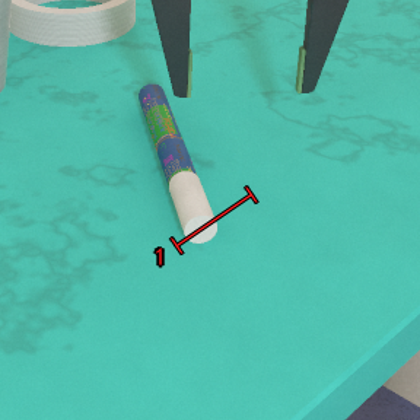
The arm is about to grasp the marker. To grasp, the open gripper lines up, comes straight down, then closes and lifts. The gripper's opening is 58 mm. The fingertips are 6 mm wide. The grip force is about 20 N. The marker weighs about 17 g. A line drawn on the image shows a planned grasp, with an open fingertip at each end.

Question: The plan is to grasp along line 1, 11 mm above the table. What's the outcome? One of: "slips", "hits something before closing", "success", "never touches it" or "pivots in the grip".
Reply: slips
